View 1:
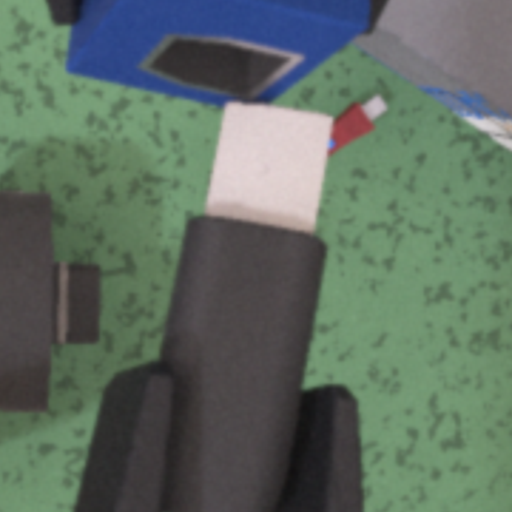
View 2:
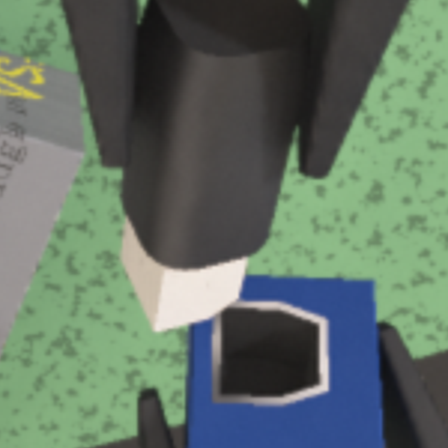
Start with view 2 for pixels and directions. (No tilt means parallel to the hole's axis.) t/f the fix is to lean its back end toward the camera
true
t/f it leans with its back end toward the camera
false
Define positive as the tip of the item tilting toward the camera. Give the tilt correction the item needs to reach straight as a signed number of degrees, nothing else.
-7.8
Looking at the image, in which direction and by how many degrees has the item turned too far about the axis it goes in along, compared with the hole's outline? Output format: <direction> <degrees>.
counterclockwise 23.1
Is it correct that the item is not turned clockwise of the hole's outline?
Yes
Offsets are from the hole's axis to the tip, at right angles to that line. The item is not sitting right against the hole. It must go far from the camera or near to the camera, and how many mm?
Near to the camera, by 7.4 mm.
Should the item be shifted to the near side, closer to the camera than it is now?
Yes
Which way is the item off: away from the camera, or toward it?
away
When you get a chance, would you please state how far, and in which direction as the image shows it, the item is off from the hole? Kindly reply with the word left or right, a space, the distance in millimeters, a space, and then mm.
left 12.7 mm
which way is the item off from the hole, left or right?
left
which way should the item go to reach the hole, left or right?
right
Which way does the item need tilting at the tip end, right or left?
Right
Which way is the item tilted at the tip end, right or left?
Left
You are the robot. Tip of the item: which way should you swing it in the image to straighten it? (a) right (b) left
a
